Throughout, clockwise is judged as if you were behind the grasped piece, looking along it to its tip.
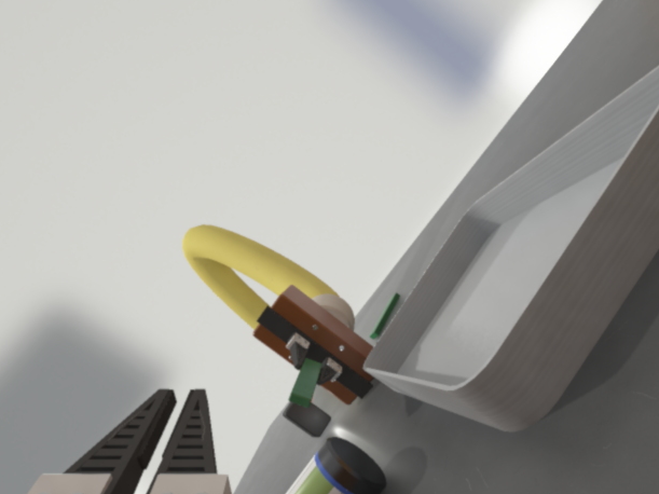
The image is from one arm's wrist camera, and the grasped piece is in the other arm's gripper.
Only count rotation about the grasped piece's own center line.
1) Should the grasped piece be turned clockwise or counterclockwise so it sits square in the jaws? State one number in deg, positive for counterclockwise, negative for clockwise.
17
